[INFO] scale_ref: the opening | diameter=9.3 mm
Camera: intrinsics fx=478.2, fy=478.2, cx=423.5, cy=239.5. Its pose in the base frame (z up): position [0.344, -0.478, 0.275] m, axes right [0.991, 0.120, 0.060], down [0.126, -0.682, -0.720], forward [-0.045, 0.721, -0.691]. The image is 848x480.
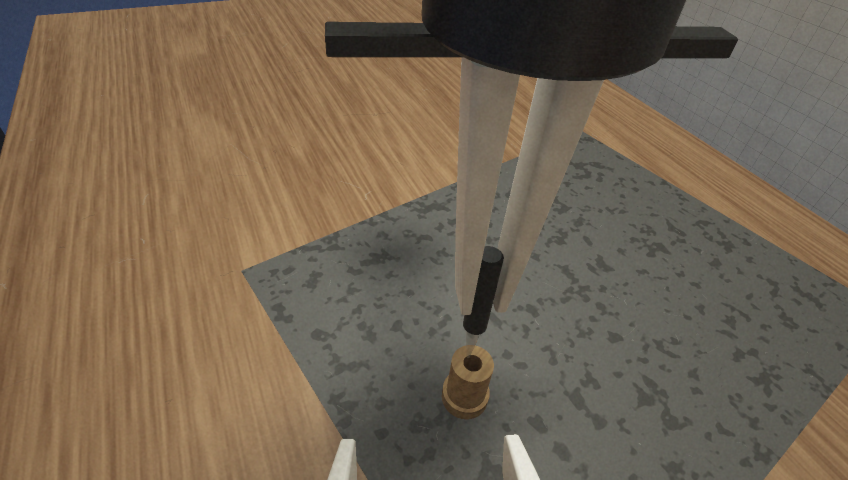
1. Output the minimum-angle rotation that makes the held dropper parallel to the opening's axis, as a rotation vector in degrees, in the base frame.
[0, 0, 0]
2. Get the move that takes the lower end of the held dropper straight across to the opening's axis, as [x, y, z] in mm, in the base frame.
[2.5, -3.1, 0.0]
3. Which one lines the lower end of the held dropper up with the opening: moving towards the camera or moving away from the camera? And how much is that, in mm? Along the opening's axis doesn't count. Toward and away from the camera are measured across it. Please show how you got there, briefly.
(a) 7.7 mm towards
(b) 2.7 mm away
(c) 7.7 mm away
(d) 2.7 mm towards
Lower end at [468, 356], opening at [472, 363]
Gap along the axis ≈ 0.2 mm
Pushed straight in, it lands at [468, 356]
Its miss has a component of 4.8 px away from the camera
Scale that way ≈ 1.75 px/mm
Offset = 4.8 / 1.75 = 2.7 mm
So: d
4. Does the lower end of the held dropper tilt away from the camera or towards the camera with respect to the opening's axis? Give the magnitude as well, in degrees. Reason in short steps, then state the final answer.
Lower end at [468, 356]
50 mm back along its center line: [482, 290]
If it were straight, that would be at [482, 290]
The difference has a component of 0.3 px towards the camera
At about 1.8 px/mm, that's 0.3 / 1.8 = 0.2 mm
Its top leans asin(0.2 / 50) = 0° that way
So: 0°
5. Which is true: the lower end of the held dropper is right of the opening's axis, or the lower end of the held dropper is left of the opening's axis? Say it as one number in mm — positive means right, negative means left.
-2.9
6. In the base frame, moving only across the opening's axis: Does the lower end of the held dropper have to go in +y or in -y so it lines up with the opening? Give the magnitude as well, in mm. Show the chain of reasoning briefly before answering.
Move right ≈ 2.9 mm, along [0.99, -0.15, 0.00]
Move away from the camera ≈ -2.7 mm, along [0.15, 0.99, 0.00]
y: 2.9 × -0.15 + -2.7 × 0.99 = -3.1 mm
So: -y, 3.1 mm
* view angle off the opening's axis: 33°
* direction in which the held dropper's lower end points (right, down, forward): [-0.05, 0.72, 0.69]
